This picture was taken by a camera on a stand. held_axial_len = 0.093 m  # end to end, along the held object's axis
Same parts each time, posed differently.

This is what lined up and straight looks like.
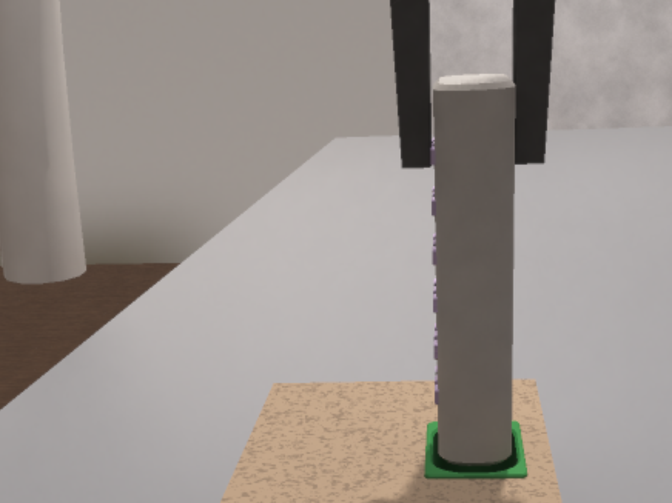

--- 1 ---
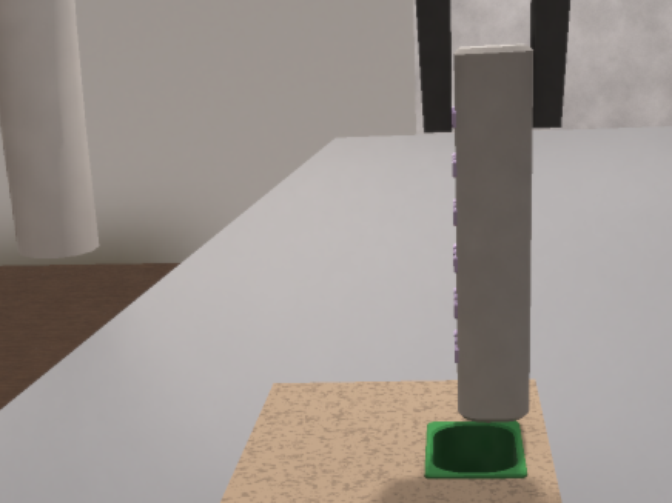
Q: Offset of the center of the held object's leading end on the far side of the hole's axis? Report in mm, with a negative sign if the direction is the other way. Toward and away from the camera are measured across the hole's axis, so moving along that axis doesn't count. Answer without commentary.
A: 13.0

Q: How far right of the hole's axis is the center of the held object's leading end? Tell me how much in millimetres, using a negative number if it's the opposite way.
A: 4.9

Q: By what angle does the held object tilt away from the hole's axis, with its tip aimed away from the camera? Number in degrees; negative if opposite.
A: -2

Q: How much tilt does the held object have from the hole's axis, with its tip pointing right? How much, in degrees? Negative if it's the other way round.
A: 0

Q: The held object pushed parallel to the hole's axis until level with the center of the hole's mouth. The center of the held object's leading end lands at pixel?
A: (492,429)

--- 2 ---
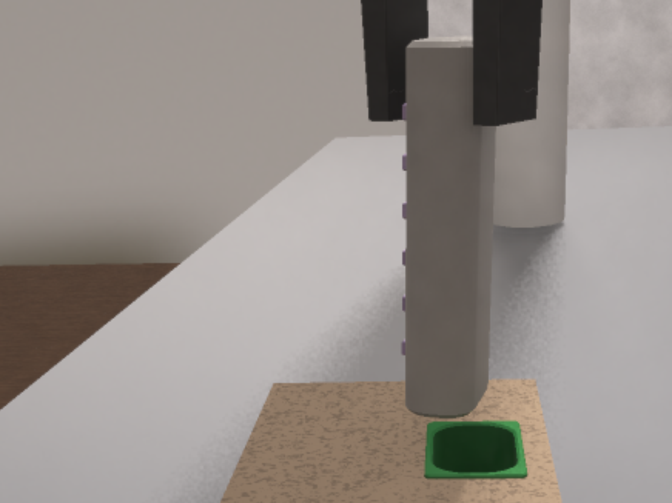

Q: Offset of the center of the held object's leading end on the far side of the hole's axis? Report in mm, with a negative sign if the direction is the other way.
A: 11.5

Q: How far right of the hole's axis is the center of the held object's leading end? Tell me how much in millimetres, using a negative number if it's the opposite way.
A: -7.1

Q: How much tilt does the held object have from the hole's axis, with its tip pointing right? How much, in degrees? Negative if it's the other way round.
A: -2

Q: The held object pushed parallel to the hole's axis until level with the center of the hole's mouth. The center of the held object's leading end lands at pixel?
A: (447,431)

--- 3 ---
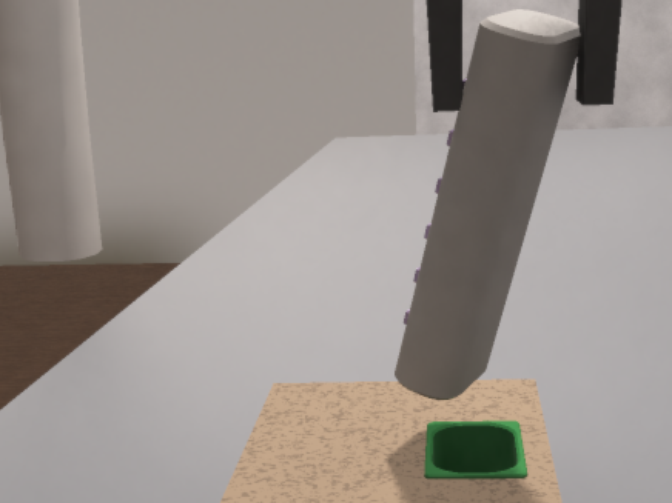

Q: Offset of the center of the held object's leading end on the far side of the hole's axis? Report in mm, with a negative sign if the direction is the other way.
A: 11.8

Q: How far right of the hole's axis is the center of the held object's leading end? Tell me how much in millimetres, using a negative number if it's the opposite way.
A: -9.0

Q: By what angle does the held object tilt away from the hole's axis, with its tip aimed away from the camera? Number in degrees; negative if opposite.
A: 9

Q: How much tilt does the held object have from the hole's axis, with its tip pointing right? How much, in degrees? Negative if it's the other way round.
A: -14

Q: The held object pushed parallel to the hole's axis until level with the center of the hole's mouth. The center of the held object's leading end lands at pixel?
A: (441,431)

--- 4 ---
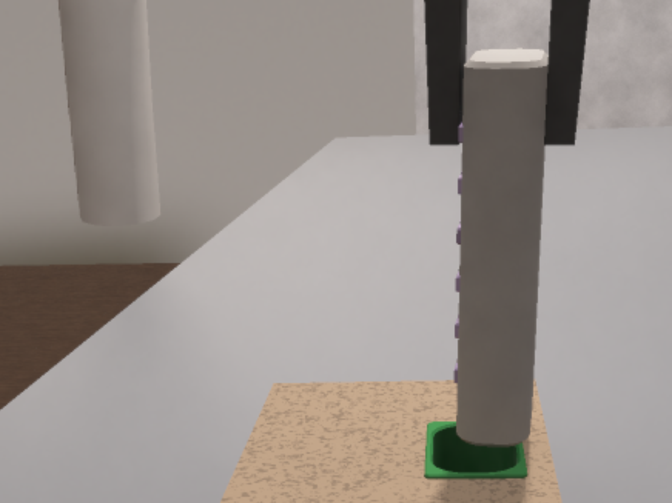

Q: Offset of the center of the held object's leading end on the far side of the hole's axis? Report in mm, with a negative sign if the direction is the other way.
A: 1.4

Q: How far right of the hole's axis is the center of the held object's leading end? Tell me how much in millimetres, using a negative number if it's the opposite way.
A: 5.5

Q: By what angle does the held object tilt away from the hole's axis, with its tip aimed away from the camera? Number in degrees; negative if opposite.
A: 2

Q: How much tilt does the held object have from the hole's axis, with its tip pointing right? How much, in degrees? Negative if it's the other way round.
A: -2

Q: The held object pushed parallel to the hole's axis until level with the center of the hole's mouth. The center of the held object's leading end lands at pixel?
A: (494,444)

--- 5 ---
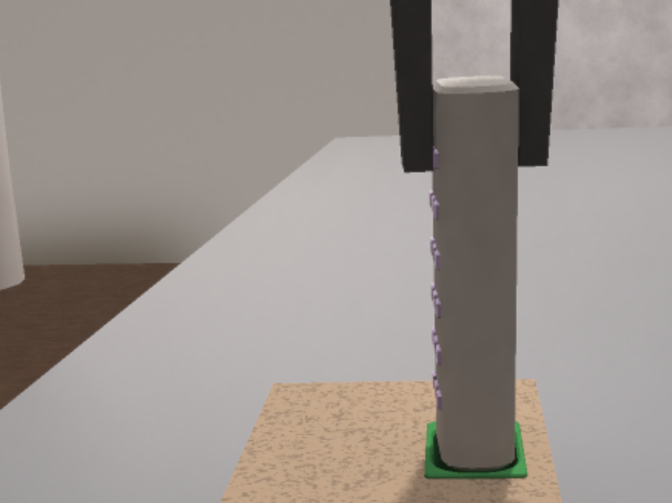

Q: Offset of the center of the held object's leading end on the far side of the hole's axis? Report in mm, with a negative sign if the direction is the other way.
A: -2.4

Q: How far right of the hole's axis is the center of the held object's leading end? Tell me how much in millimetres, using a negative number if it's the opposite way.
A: 0.1

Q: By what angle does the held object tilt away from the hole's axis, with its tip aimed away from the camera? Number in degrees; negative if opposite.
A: 0

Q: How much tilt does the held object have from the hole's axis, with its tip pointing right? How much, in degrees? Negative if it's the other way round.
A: 0

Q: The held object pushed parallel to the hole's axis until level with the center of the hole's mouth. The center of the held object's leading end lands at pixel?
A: (474,449)

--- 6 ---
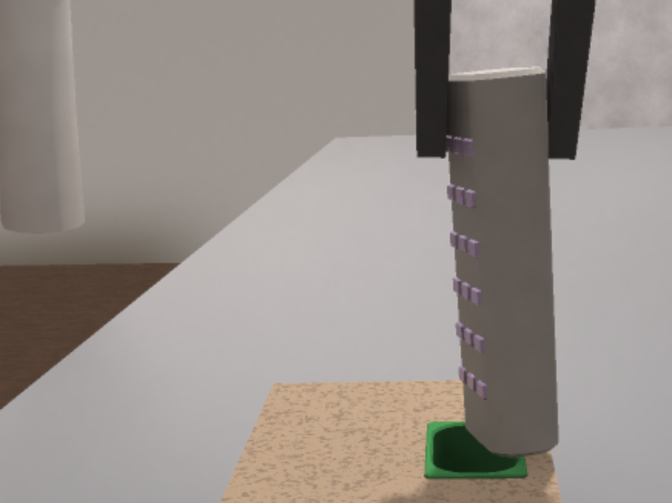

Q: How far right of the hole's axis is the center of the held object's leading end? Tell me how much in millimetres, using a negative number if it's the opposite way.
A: 9.7

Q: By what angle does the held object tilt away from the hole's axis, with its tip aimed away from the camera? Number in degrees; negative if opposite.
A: -2

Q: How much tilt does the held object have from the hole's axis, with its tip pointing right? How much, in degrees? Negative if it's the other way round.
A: 3

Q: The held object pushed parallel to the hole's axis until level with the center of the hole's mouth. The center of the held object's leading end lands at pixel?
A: (510,445)

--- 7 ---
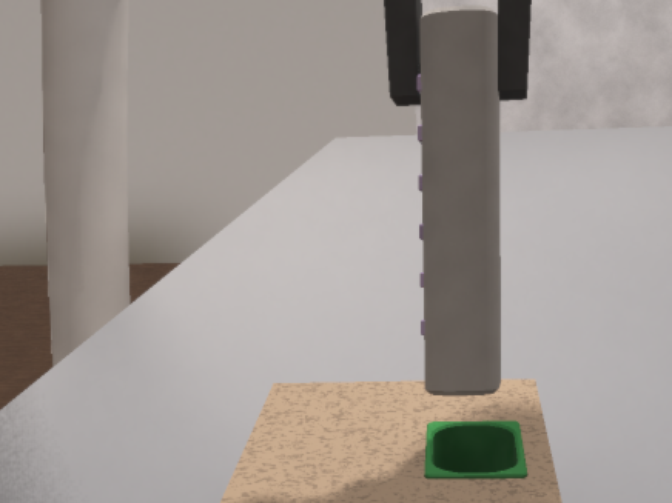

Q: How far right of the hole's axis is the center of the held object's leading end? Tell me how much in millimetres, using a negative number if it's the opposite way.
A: -2.7

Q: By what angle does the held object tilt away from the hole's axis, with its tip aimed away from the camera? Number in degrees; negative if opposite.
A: -13

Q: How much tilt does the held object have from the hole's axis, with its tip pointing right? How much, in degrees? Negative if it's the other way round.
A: 0

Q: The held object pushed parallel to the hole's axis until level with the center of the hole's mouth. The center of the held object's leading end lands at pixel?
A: (464,446)
